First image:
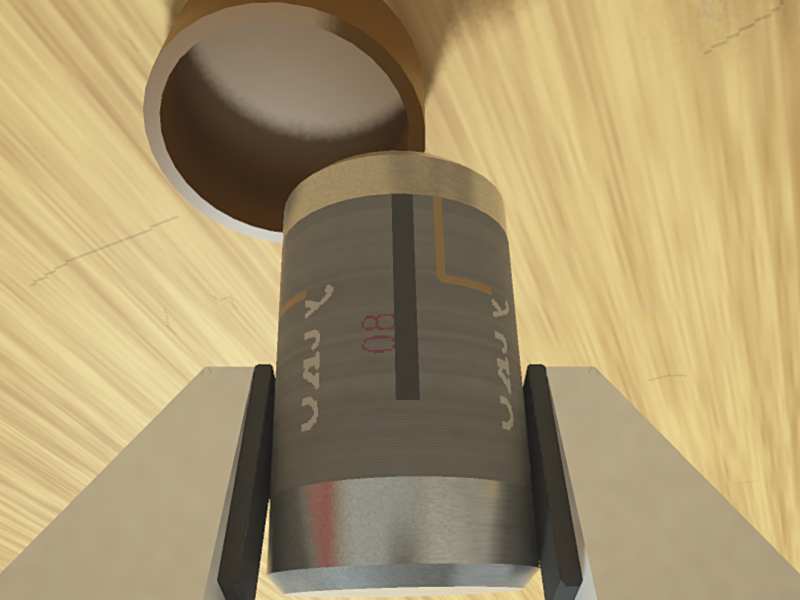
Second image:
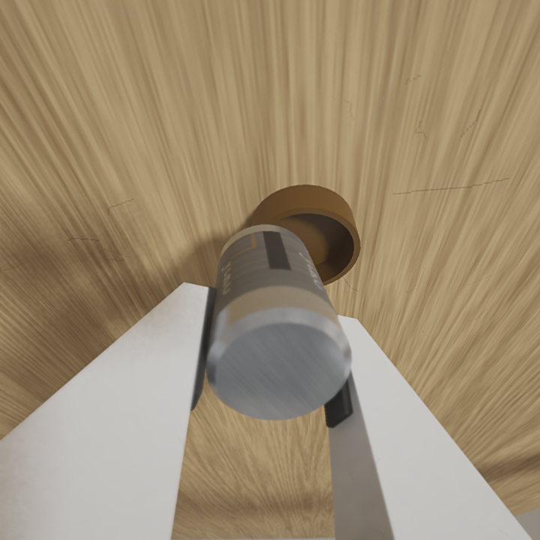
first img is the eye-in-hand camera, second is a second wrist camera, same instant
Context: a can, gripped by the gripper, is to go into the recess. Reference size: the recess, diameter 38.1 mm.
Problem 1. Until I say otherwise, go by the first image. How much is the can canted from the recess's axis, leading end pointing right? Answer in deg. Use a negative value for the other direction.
-4
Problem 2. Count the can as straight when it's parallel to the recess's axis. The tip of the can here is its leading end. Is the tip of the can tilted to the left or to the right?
The tip is tilted to the left.
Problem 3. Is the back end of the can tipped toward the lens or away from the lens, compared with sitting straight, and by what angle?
Away from the lens, 19°
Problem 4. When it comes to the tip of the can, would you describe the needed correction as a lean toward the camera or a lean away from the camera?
Away
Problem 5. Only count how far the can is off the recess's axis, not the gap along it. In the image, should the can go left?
Yes
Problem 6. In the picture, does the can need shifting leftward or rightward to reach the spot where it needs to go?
It needs shifting leftward.
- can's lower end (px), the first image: (394, 207)
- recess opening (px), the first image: (286, 140)
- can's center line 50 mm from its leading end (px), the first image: (403, 583)
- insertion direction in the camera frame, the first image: [0.00, -0.72, 0.69]
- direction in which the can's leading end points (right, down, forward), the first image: [-0.02, -0.91, 0.41]
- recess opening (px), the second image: (303, 253)
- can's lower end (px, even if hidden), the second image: (263, 265)
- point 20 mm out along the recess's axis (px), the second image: (308, 293)
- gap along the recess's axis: 13.8 mm
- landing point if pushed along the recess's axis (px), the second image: (264, 239)
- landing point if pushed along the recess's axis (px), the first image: (395, 151)
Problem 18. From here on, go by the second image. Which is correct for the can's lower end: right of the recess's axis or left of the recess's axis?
left
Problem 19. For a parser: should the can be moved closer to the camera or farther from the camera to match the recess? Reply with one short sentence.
It should be moved farther from the camera.
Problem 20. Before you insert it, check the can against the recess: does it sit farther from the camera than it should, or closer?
Closer
